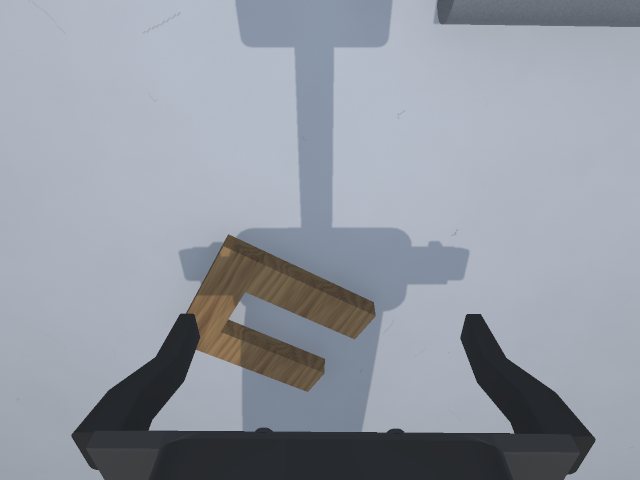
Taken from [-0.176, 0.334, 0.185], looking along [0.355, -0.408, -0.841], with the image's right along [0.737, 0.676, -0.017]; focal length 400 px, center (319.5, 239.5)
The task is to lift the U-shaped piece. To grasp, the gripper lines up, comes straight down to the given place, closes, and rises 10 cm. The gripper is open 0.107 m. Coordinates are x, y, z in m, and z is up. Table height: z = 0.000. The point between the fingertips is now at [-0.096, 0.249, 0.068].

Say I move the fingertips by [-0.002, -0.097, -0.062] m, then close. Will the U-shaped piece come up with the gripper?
Yes.

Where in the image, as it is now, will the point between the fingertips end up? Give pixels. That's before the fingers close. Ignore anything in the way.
[222, 335]

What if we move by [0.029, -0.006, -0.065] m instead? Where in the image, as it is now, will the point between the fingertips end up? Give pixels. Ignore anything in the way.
[359, 275]

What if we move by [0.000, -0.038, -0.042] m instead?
[280, 307]

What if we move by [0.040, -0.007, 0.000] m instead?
[383, 379]
